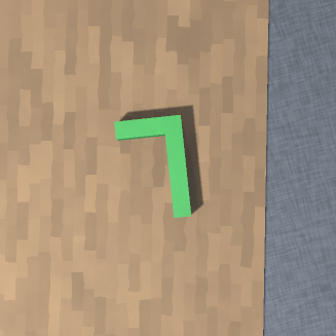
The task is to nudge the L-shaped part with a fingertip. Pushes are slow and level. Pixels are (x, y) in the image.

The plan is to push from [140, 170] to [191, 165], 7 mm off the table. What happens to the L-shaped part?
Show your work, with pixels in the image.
In the image, it goes mostly right.
The center of mass is at [165, 154].
The push's line passes below the center of mass.
Pushing right, below the center of mass, turns it counterclockwise.
Answer: It slides, and turns counterclockwise by about 25° (seen from above).
